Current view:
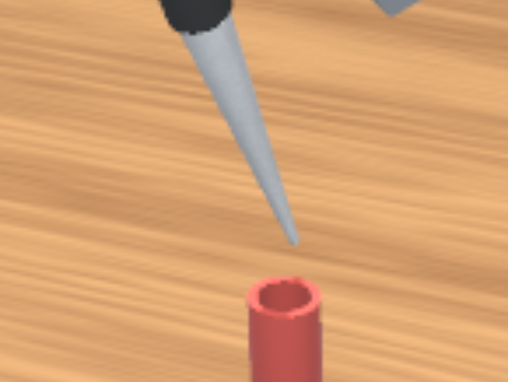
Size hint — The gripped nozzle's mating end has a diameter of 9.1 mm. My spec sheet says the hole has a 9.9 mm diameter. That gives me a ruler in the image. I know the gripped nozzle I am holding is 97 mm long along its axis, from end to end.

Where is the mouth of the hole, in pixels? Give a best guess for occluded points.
(284, 296)

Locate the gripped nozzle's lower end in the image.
(294, 241)

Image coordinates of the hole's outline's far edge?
(284, 281)

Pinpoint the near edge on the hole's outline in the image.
(284, 311)

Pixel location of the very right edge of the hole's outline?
(312, 295)

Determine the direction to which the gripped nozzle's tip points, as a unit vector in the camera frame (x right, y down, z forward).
[0.26, 0.64, 0.72]

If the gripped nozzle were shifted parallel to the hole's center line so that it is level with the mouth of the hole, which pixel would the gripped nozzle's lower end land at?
(295, 274)

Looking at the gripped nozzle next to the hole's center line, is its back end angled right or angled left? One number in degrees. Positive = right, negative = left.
-16

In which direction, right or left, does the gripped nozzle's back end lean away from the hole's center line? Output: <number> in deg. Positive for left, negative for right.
16

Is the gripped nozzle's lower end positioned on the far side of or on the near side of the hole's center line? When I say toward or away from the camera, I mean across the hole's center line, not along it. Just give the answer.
Far side

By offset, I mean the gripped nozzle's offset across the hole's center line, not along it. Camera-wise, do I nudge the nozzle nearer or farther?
nearer

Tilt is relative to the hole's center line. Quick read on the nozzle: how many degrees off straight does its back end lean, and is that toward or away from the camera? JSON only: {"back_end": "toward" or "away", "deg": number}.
{"back_end": "toward", "deg": 11}

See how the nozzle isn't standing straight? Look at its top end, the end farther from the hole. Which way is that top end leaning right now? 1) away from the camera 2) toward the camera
2

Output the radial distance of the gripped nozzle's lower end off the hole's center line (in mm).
7.4
